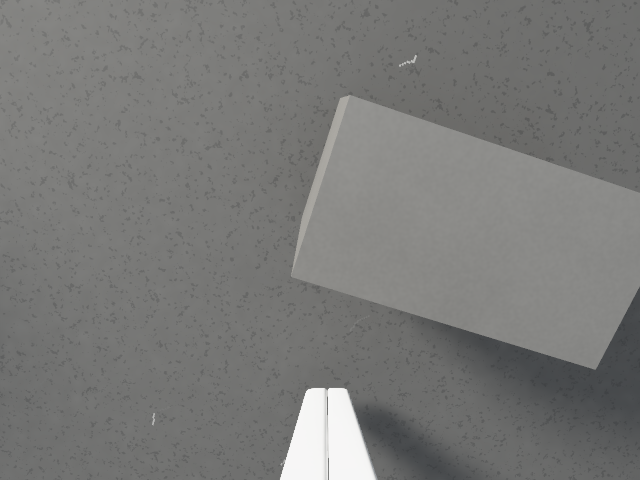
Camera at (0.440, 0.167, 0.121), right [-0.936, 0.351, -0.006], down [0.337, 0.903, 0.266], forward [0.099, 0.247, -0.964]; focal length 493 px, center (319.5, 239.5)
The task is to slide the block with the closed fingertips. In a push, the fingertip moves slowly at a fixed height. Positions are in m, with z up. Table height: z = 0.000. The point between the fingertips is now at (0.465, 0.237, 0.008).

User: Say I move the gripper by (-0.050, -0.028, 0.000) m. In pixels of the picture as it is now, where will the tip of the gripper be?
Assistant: (481, 233)

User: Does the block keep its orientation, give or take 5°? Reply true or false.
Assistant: false

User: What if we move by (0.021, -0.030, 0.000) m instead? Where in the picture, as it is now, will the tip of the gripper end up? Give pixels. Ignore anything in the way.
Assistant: (208, 323)
